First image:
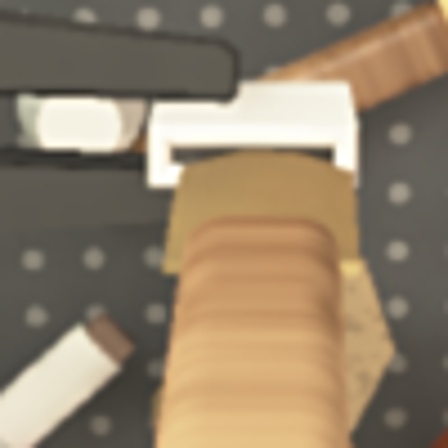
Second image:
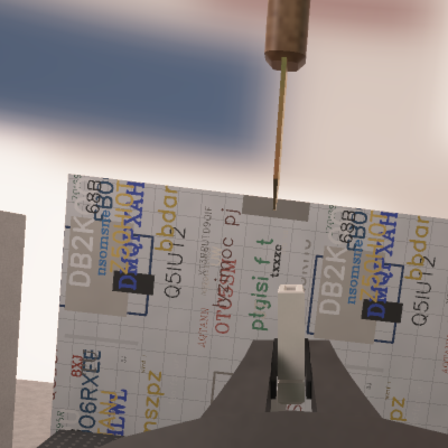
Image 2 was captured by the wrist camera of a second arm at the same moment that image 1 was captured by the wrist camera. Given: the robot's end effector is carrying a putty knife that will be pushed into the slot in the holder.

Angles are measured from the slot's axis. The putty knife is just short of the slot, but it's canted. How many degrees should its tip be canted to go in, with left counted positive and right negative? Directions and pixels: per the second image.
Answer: -4°
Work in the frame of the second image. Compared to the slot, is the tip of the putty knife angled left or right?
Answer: Left.
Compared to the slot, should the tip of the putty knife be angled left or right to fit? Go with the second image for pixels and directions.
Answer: Right.
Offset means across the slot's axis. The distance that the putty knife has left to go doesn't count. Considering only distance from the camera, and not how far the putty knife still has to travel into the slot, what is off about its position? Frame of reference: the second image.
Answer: It is too far from the camera
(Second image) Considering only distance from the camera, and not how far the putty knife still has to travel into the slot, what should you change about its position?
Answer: Move it closer to the camera
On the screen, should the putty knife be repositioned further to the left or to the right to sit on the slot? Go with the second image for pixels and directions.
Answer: It should be repositioned further to the right.
